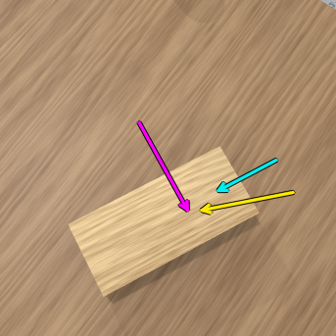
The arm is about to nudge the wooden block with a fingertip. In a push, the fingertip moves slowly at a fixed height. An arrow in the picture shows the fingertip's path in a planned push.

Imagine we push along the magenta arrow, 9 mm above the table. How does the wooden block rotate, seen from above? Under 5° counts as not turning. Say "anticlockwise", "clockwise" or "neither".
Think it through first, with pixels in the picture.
The push goes from (139, 122) to (187, 209).
In the picture, it goes mostly down.
The center of mass is at (161, 220).
The push's line passes right of the center of mass.
Pushing down, right of the center of mass, turns it clockwise.
Answer: clockwise
